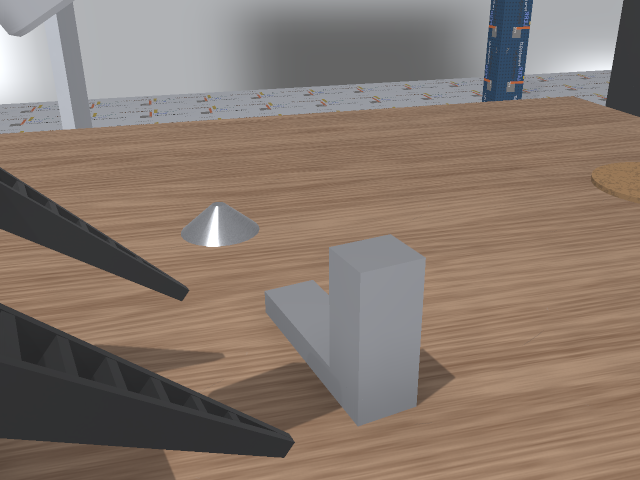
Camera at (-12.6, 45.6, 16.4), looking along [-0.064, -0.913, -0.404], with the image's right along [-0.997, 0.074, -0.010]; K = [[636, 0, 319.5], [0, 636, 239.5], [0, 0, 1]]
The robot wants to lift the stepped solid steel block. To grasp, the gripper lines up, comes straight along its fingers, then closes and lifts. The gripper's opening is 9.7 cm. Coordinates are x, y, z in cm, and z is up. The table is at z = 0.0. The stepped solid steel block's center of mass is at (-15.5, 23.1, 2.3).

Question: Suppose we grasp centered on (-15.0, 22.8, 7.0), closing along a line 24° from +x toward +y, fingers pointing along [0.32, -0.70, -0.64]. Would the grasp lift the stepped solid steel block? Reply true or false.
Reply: false
